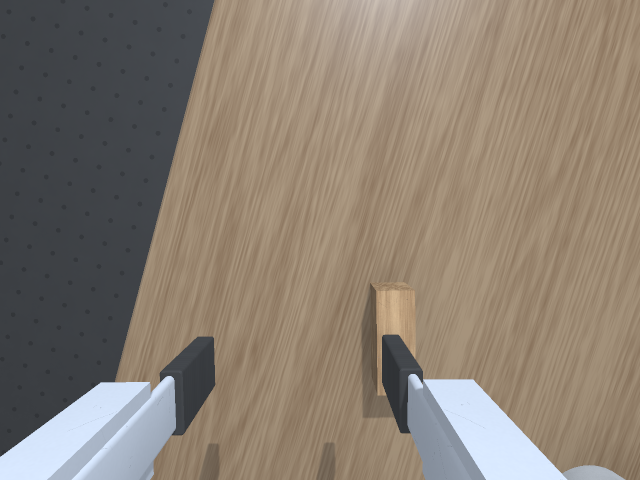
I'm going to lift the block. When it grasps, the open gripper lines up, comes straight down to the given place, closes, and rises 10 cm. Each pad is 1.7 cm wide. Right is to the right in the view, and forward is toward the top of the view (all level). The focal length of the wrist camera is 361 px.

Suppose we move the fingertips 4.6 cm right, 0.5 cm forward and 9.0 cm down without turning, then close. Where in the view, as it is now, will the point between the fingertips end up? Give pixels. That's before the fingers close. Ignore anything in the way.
(378, 297)

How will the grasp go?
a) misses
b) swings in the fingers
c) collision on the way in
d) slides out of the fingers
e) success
e

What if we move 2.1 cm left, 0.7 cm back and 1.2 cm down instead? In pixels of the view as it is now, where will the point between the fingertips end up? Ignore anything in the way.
(250, 364)

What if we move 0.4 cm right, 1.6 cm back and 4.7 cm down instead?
(312, 355)

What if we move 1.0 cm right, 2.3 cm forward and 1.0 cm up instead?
(324, 309)

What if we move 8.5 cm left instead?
(83, 360)

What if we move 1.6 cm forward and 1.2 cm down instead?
(300, 313)

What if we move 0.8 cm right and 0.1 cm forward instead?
(319, 358)

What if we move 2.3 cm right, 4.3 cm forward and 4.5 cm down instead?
(348, 243)

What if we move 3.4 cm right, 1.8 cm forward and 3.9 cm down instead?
(371, 294)
